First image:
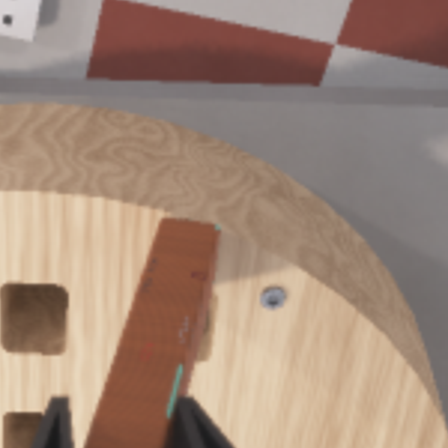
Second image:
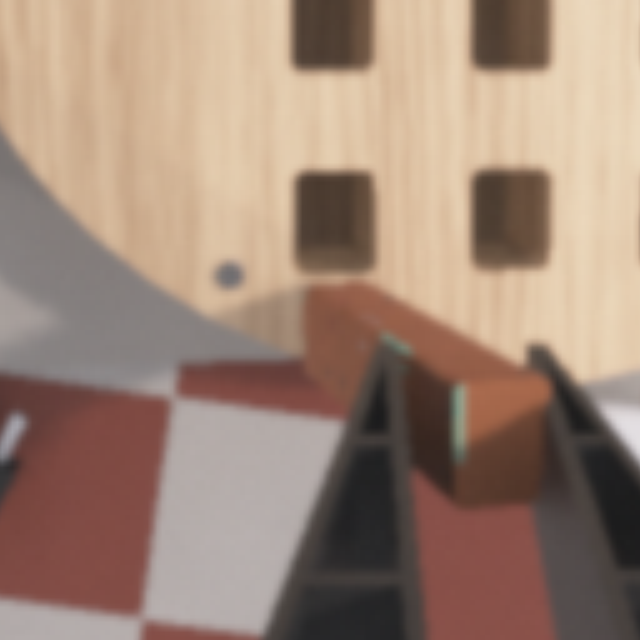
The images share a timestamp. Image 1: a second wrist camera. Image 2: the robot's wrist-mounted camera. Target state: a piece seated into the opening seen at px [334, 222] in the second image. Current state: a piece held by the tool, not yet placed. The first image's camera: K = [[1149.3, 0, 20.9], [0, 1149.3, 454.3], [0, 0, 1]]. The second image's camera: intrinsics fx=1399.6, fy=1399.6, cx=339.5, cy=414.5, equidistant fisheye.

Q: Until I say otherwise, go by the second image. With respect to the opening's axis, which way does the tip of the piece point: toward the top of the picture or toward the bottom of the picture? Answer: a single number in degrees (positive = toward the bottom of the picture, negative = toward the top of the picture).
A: 0

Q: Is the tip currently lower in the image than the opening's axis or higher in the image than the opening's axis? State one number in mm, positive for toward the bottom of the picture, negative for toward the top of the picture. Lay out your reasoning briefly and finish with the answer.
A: Tip at (337, 326), opening at (334, 222)
Gap along the axis ≈ 1.1 mm
Pushed straight in, it lands at (336, 325)
Its miss has a component of 103.3 px toward the bottom of the picture
Scale that way ≈ 6.23 px/mm
Offset = 103.3 / 6.23 = 16.6 mm
So: 16.6

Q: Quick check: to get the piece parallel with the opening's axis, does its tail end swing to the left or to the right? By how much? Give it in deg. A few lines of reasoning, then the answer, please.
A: Tip at (337, 326)
50 mm back along its center line: (438, 399)
If it were straight, that would be at (374, 403)
The difference has a component of 64.9 px to the right
At about 7.93 px/mm, that's 64.9 / 7.93 = 8.2 mm
Its tail end leans asin(8.2 / 50) = 9° that way, so its tip points to the left
So: 9 deg left

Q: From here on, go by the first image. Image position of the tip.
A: (186, 255)

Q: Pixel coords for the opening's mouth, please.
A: (180, 326)

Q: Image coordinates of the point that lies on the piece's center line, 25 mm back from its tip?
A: (164, 334)

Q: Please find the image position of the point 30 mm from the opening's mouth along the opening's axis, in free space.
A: (181, 427)

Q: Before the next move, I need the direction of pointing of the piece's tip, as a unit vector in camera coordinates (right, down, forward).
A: [0.26, -0.65, 0.72]

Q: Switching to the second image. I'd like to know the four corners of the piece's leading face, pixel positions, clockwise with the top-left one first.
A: (302, 283), (370, 279), (371, 369), (304, 373)

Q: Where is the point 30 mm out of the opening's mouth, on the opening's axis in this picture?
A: (354, 247)

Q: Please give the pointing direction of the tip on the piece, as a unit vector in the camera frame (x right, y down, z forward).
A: [-0.26, -0.24, 0.94]

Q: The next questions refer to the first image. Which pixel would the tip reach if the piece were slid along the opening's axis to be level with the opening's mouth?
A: (186, 252)

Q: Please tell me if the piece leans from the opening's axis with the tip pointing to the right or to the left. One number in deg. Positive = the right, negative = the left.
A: 9
